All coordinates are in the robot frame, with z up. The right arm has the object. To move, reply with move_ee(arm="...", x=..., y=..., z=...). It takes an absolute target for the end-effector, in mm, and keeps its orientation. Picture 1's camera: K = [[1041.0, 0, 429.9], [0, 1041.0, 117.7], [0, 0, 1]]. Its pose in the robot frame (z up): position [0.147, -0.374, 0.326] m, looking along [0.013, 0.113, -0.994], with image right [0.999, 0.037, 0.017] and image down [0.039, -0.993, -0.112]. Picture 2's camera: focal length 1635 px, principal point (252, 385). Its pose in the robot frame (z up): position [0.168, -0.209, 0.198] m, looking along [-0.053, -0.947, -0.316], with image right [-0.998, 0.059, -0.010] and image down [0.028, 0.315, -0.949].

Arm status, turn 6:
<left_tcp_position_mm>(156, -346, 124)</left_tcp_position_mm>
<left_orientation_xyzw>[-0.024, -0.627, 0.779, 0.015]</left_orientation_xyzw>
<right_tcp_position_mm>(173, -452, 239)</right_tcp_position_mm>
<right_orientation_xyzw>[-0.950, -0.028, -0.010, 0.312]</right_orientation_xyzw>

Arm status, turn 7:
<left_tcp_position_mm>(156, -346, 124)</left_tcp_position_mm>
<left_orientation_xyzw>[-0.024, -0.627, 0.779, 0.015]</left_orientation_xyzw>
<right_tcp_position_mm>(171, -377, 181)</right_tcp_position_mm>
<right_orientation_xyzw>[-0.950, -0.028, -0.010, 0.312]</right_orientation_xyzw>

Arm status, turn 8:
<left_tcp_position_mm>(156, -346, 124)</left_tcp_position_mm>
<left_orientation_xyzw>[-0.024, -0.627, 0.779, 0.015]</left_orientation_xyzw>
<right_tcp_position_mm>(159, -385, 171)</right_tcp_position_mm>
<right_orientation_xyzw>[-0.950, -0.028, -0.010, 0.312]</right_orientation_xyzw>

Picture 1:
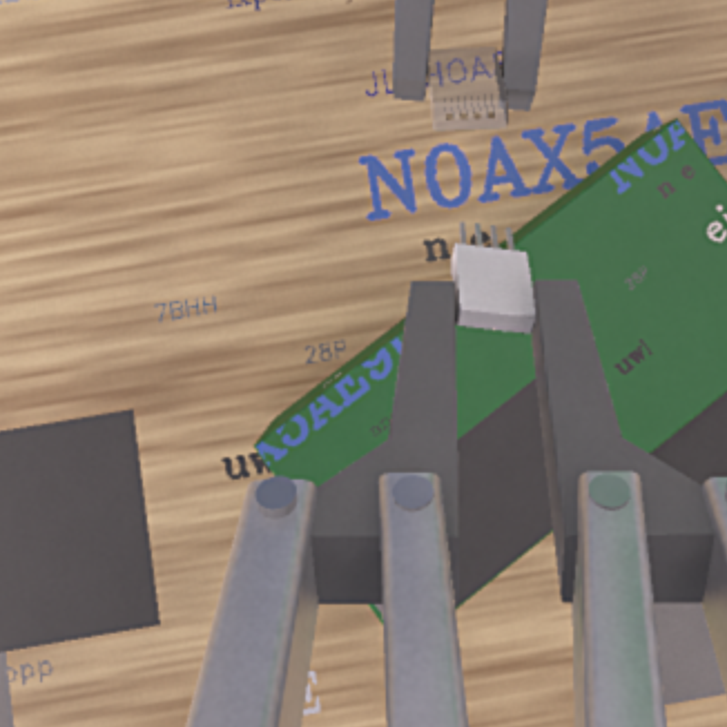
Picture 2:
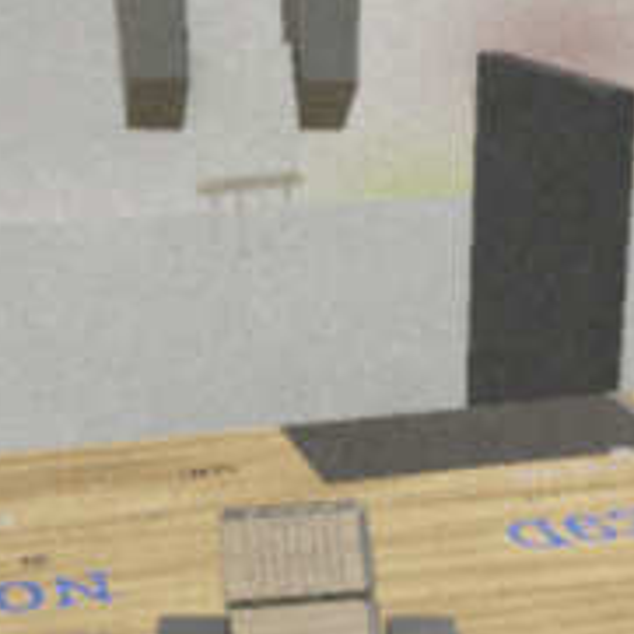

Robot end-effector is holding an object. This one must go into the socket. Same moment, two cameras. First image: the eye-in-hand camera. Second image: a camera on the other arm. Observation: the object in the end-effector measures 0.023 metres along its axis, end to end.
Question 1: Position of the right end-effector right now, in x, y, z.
(159, -385, 171)
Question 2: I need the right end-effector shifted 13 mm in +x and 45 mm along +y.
move_ee(arm="right", x=172, y=-340, z=171)
